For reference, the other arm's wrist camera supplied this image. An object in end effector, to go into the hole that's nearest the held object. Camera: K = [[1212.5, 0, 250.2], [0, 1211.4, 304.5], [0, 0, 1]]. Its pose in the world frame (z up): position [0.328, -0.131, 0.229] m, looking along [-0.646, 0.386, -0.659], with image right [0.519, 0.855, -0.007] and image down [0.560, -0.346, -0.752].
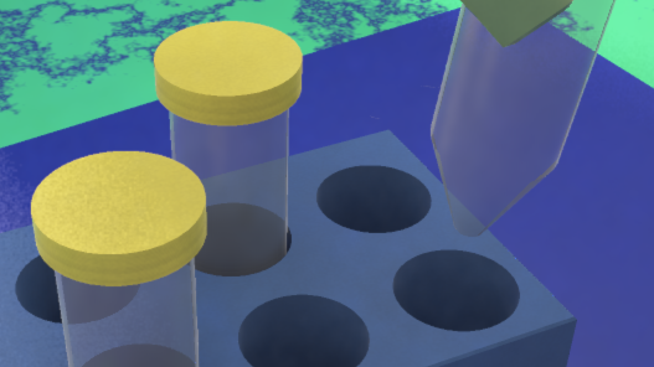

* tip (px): (469, 226)
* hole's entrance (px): (455, 289)
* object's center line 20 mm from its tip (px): (490, 157)
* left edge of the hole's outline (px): (393, 280)
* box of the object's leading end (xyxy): [454, 216, 484, 236]
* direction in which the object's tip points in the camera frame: [-0.09, 0.68, 0.73]
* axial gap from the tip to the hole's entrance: 20.1 mm
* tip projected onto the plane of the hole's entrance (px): (459, 294)
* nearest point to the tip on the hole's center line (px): (465, 220)
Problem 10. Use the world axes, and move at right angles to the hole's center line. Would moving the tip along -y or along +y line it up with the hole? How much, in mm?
+y, 0.6 mm
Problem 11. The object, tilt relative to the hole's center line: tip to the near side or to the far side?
far side
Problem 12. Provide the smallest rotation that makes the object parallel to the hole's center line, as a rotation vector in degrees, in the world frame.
[2, -8, 0]
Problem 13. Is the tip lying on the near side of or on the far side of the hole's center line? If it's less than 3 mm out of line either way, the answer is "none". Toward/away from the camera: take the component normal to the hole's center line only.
none
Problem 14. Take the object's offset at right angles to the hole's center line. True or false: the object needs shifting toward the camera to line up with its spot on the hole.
False
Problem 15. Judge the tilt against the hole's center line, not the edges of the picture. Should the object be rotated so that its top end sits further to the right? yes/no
no
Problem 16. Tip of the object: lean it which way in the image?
Right
